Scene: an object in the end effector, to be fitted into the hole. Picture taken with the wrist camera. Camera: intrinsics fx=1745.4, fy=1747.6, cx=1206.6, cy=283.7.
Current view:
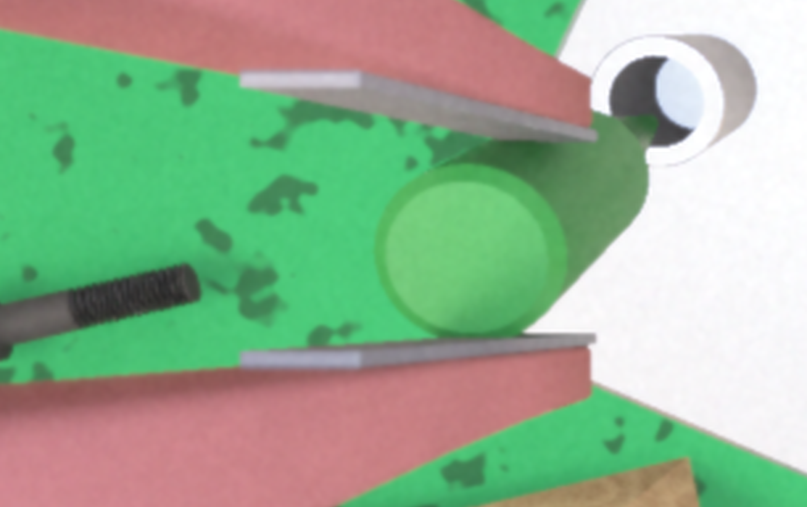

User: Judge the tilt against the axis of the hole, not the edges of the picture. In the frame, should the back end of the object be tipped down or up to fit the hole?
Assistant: up
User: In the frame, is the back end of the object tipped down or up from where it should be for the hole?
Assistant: down
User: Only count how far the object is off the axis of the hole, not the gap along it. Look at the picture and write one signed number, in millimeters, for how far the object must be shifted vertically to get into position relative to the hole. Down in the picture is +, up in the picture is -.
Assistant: -2 mm
